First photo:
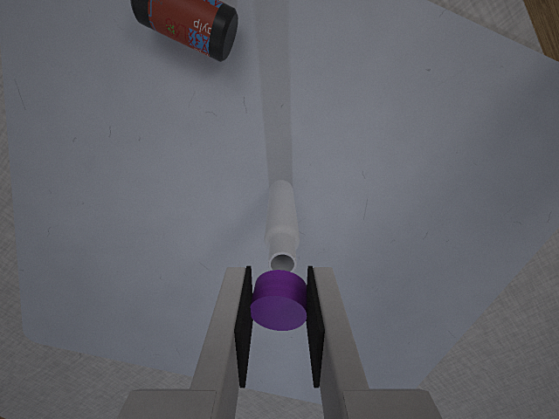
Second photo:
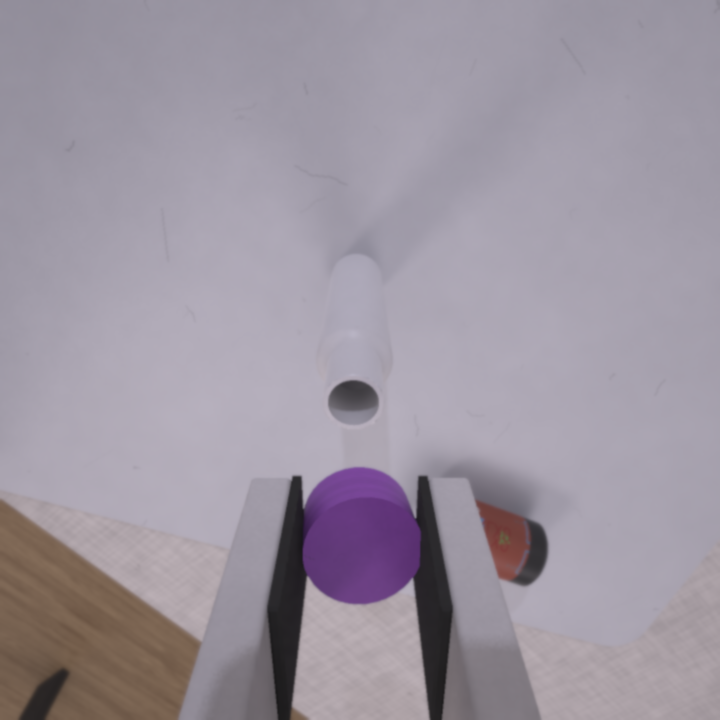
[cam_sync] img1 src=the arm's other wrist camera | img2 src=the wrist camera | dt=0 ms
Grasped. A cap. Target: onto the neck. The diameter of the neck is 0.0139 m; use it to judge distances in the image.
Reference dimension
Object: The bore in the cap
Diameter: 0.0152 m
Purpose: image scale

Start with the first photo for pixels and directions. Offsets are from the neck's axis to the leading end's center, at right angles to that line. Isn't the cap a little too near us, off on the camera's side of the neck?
Yes
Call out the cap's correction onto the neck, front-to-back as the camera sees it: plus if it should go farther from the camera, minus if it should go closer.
+8.8 mm
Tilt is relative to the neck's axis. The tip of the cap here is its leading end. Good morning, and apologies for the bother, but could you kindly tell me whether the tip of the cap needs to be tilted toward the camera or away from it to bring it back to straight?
Away
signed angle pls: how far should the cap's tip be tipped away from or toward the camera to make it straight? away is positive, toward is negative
+10°
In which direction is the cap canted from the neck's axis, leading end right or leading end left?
right
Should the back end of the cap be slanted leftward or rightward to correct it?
It should be slanted rightward.
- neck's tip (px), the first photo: (282, 264)
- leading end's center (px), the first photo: (281, 287)
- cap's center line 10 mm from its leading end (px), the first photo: (278, 311)
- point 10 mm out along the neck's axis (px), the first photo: (282, 277)
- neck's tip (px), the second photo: (353, 403)
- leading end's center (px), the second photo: (356, 515)
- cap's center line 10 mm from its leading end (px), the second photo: (362, 547)
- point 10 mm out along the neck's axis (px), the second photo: (352, 426)
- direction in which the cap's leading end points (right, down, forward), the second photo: [-0.10, -0.24, 0.97]
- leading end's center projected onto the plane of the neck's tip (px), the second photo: (357, 437)
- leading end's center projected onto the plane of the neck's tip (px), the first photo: (280, 248)
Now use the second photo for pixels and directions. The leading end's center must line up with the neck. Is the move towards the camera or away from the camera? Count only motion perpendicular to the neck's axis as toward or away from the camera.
towards
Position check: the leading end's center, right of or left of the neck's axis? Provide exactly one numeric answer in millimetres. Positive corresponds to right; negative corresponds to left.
1.0
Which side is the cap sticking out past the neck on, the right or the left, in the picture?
right
